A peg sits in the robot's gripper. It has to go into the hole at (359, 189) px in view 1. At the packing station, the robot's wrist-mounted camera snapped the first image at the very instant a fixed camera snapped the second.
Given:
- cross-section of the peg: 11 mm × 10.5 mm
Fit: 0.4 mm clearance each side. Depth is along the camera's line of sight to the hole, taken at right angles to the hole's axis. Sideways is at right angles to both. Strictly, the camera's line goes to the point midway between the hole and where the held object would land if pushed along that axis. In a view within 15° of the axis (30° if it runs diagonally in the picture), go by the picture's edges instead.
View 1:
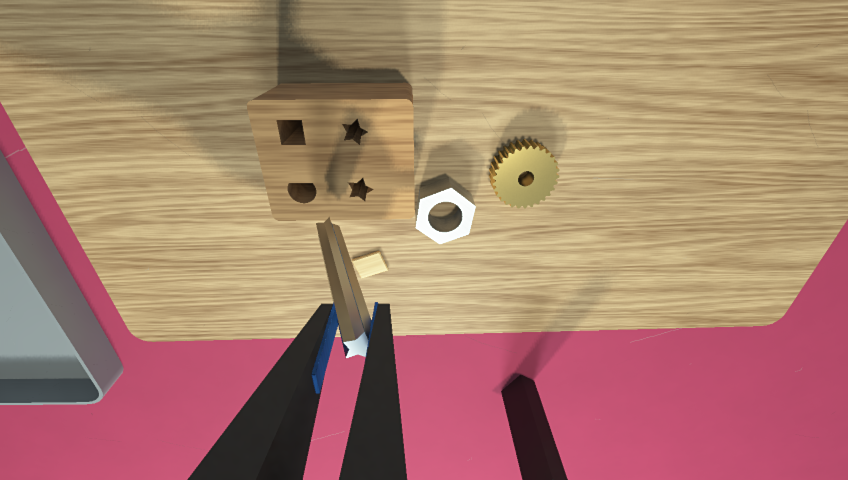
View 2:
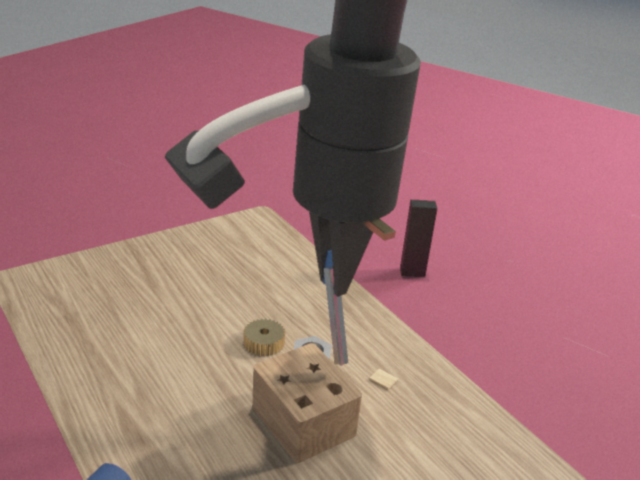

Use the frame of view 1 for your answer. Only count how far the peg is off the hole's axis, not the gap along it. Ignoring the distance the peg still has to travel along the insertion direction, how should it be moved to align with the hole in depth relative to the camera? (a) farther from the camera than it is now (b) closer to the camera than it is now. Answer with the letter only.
b

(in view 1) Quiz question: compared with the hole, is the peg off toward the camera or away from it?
Away from it

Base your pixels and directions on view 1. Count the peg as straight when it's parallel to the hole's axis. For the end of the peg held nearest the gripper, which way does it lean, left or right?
right

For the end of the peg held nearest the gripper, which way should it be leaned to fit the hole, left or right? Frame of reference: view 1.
left

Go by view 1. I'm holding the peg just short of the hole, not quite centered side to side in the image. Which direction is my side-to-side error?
Leftward.

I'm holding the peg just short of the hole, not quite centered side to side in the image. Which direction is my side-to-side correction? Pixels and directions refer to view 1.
Rightward.

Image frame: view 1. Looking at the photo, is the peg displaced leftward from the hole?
Yes

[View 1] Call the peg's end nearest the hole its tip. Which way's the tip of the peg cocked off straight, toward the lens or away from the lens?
Away
